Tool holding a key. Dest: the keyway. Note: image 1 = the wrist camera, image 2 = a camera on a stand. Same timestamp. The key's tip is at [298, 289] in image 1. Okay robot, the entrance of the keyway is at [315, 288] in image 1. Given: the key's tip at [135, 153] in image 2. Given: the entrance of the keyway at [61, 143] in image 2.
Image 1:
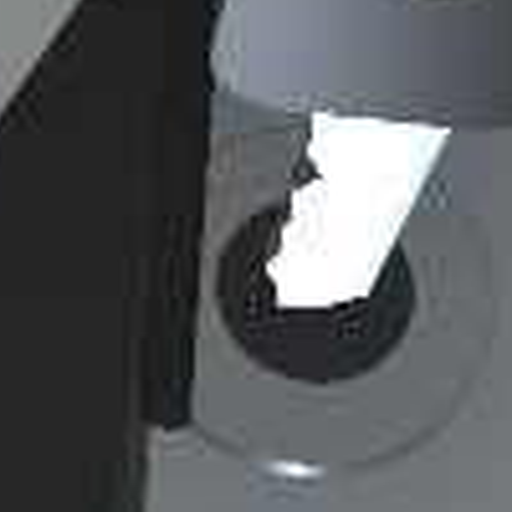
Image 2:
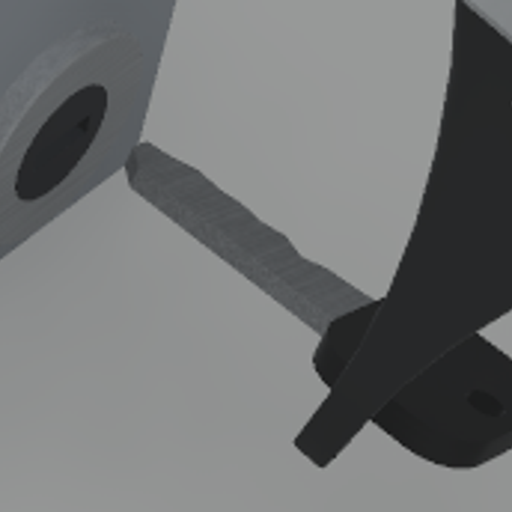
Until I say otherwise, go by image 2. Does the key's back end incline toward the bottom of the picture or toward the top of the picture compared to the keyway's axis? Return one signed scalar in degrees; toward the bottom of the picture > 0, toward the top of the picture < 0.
2
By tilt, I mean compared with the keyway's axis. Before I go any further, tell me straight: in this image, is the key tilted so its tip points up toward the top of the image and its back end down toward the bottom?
Yes
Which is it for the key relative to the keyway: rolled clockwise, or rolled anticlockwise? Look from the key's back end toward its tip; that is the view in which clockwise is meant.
clockwise
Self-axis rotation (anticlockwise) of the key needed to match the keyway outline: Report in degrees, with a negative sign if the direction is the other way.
19
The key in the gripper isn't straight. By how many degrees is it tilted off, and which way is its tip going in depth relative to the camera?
2°, tip away from the camera
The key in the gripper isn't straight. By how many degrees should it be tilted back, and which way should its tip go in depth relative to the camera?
2°, tip toward the camera
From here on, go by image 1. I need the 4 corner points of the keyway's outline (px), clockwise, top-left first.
[251, 284], [367, 256], [379, 292], [262, 320]
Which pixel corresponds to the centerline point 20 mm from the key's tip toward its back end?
[351, 165]
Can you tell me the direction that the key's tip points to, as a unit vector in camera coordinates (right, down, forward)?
[-0.20, 0.54, 0.81]
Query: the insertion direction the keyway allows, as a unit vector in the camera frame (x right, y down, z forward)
[-0.16, 0.54, 0.83]
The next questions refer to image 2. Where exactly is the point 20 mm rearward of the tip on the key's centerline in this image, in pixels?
[282, 266]
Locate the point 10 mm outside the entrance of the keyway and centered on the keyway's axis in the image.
[135, 196]
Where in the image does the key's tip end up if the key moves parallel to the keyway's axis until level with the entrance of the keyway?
[82, 114]
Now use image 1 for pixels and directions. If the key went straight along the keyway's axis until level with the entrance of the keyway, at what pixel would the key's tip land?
[286, 326]
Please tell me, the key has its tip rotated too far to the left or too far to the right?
Too far to the left.
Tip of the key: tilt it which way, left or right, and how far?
2° to the right
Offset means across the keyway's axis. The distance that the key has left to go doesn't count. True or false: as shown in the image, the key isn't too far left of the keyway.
False
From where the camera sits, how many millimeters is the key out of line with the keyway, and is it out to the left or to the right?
1.1 mm, to the left
